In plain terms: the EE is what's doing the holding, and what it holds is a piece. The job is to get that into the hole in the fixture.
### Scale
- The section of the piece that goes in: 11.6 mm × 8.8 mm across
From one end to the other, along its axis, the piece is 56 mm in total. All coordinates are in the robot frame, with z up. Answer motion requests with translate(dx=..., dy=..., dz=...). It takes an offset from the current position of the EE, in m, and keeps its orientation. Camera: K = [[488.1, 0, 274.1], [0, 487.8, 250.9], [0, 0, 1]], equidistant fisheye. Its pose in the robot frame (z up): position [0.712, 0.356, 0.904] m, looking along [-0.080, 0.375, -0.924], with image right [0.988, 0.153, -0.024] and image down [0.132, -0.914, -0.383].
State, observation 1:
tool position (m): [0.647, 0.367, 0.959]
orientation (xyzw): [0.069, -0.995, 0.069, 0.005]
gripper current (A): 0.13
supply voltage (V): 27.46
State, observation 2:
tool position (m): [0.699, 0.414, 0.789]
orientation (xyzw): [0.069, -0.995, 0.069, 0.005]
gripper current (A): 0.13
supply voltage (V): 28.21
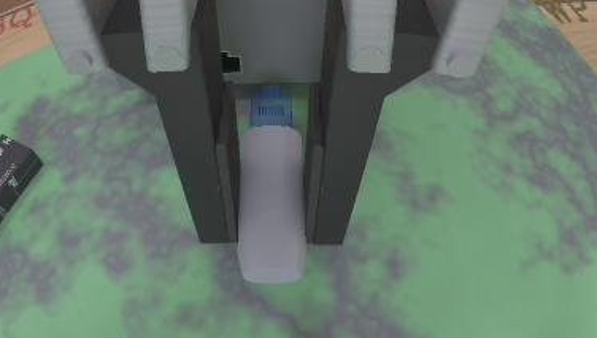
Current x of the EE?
0.699 m
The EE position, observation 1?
[0.647, 0.367, 0.959]
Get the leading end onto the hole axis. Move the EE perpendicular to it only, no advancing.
translate(dx=-0.015, dy=-0.002, dz=0.003)
